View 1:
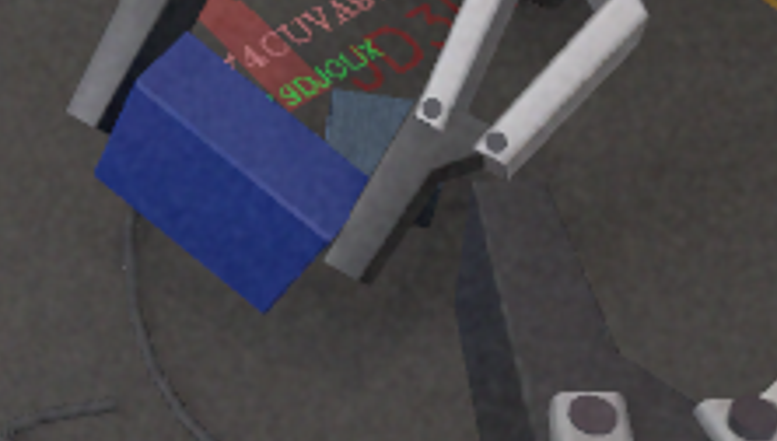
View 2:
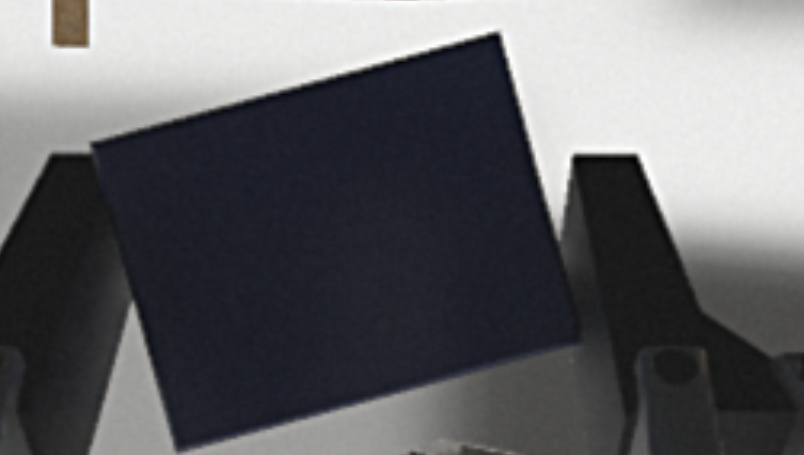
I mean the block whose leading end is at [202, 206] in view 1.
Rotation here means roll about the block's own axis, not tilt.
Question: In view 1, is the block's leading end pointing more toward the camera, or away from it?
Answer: Toward
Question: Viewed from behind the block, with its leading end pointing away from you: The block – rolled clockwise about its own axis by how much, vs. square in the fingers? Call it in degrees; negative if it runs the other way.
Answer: -15
